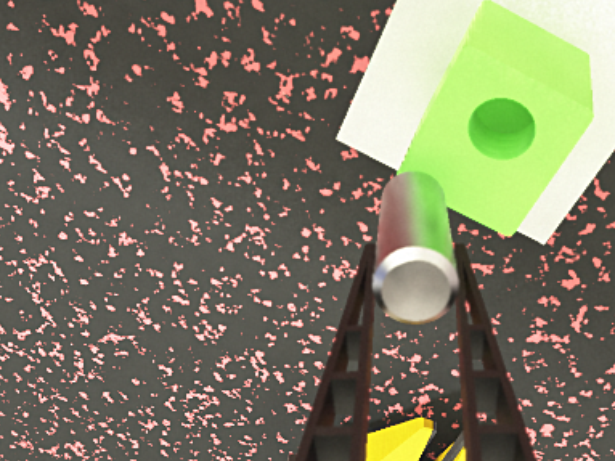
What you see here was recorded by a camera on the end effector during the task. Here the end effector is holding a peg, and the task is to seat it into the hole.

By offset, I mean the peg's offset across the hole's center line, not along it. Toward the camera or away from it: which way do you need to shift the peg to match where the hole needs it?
Toward

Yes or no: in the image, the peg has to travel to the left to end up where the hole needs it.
No

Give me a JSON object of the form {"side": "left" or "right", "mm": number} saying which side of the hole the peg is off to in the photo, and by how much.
{"side": "left", "mm": 19}

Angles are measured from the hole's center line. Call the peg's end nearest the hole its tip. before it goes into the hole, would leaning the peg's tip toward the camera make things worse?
no

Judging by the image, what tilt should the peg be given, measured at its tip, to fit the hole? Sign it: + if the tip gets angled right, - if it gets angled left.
9°

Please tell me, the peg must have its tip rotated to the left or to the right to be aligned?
To the right.
